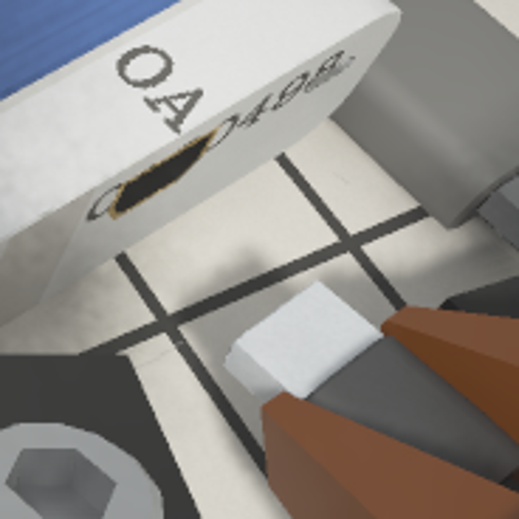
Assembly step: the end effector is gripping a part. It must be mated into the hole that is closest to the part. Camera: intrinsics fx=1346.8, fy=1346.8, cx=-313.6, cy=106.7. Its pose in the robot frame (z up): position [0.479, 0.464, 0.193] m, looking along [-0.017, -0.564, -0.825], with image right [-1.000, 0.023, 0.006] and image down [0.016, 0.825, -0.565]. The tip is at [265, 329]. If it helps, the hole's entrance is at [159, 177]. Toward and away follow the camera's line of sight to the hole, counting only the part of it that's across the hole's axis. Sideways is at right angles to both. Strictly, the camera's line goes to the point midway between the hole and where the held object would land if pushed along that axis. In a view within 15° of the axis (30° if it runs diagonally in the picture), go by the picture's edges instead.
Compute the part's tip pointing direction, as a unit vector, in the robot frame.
[0.54, -0.83, -0.11]

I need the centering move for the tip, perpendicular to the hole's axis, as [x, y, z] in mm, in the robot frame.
[-3.8, -2.2, 0.1]

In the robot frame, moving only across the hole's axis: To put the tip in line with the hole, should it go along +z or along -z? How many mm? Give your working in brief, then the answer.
Move right ≈ 3.7 mm, along [-0.72, -0.42, 0.55]
Move farther from the camera ≈ 2.3 mm, along [-0.48, -0.28, -0.83]
z: 3.7 × 0.55 + 2.3 × -0.83 = 0.1 mm
So: +z, 0.1 mm

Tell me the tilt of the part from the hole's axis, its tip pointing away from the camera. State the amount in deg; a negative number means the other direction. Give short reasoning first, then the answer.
If it were straight, the part would be seen about 83° from end-on
It's seen about 79° from end-on
Its back end leans 83 - 79 = 4° closer to the camera, so its tip points farther from the camera
So: +4

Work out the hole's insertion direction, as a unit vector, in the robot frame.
[0.51, -0.86, 0.00]

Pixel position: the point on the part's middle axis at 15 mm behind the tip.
[358, 411]

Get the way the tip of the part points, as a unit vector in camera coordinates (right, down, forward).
[-0.56, -0.62, 0.55]

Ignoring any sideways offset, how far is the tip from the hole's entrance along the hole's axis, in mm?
25.2 mm

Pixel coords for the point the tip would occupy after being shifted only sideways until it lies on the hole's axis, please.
[288, 313]

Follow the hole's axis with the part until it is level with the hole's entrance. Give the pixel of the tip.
[136, 191]

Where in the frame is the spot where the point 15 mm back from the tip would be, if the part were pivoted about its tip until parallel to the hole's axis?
[350, 419]
